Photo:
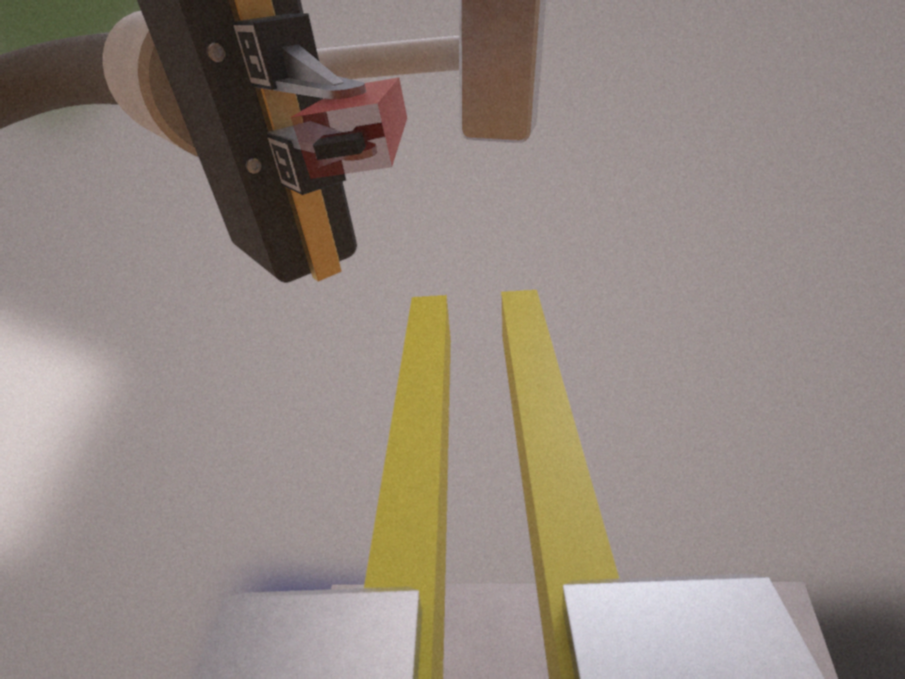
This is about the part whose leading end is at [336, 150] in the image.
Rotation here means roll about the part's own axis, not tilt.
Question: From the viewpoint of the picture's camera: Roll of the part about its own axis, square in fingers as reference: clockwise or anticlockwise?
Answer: anticlockwise
